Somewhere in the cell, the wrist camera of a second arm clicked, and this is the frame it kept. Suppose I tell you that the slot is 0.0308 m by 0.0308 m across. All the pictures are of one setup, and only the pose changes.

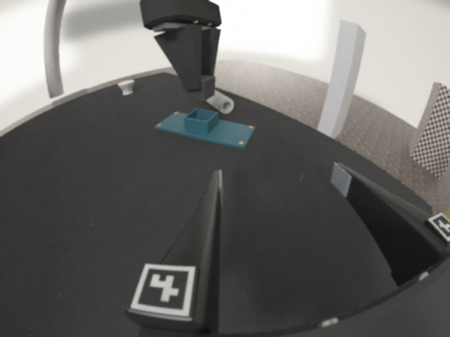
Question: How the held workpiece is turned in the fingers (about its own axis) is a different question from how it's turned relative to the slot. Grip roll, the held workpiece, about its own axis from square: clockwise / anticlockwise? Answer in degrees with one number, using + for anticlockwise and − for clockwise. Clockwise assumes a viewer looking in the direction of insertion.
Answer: 0
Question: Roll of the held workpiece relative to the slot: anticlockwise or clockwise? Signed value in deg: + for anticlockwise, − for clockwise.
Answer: 1
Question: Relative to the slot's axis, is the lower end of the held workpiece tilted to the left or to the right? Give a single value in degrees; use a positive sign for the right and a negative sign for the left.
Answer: -3

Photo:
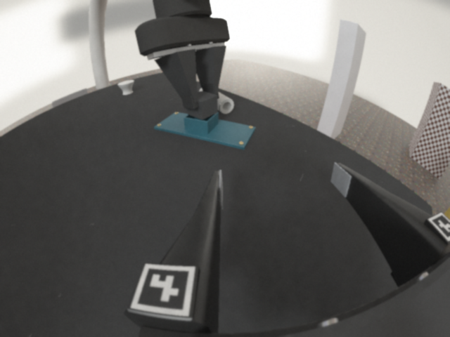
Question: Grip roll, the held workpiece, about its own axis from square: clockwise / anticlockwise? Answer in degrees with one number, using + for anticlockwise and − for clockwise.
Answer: 0
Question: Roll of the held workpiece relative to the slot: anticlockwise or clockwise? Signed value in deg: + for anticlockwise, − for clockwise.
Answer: -17
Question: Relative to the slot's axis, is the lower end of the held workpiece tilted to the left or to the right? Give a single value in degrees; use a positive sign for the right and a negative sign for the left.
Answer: 1

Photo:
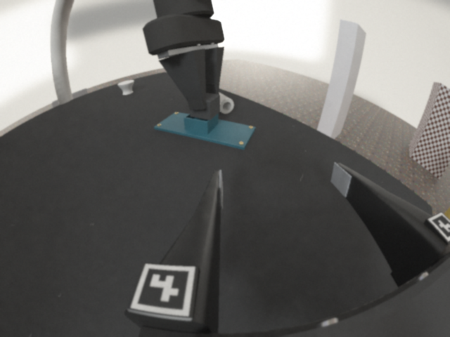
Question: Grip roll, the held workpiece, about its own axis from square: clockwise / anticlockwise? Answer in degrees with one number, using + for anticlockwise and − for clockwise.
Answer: 0
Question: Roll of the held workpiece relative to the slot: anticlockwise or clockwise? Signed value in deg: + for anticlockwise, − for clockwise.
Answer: -1
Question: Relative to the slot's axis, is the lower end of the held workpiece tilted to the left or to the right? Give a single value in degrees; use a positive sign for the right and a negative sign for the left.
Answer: 0

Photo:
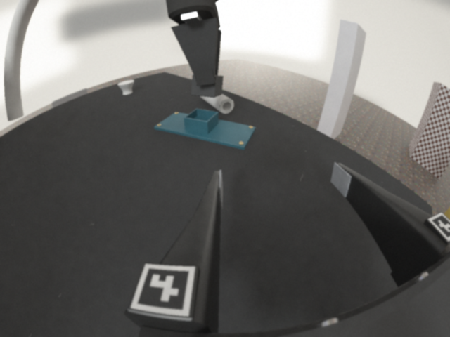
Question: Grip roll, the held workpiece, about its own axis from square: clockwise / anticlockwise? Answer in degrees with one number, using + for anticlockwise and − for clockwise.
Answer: -14
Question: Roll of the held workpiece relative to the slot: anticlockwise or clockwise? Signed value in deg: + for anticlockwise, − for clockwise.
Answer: 4
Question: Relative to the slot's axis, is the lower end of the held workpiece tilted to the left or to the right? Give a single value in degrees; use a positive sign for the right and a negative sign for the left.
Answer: -5
